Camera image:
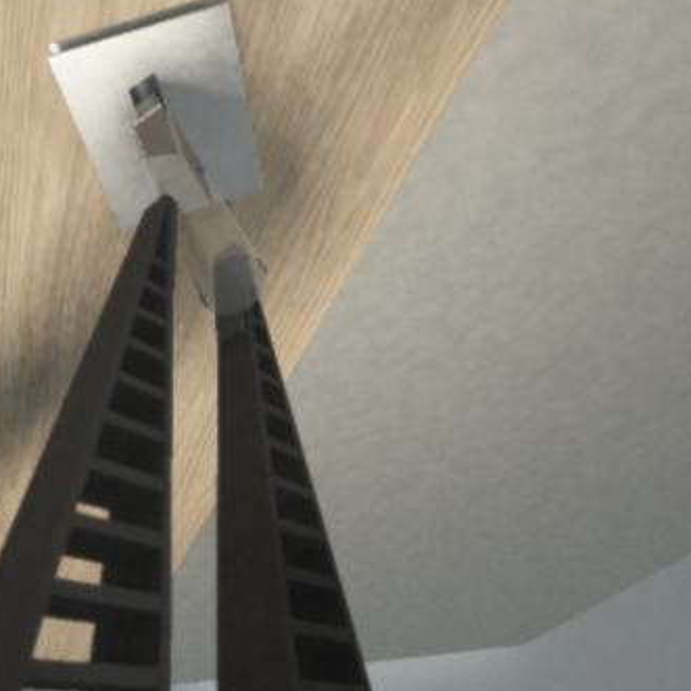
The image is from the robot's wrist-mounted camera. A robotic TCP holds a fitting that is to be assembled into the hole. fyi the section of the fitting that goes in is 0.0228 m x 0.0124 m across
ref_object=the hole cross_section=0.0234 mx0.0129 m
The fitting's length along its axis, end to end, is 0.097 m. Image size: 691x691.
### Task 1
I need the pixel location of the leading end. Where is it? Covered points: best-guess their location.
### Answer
(147, 121)
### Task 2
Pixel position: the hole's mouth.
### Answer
(148, 102)
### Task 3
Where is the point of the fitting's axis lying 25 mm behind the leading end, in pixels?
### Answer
(163, 152)
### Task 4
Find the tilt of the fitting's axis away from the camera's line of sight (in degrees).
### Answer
31.1
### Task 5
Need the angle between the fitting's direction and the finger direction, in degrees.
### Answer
18.9
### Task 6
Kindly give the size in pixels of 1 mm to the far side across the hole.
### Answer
2.2
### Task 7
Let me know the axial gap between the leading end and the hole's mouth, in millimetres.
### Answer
14
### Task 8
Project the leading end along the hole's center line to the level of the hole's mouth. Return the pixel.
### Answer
(144, 107)
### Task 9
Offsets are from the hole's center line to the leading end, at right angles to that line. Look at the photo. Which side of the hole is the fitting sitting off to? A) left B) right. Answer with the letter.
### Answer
A
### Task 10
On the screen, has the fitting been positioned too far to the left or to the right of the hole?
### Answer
It has been positioned too far to the left.
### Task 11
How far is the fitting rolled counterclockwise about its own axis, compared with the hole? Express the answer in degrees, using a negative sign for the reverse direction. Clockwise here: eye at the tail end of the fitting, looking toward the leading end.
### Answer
+1.1
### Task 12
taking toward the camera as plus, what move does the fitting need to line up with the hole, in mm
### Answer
+2 mm
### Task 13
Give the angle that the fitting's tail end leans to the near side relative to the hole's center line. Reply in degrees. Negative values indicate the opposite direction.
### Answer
-5.0
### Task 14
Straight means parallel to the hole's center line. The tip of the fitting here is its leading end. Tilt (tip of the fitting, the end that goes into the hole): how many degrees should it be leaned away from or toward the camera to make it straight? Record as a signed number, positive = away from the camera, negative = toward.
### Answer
5.0°
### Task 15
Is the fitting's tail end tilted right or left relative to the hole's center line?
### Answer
right
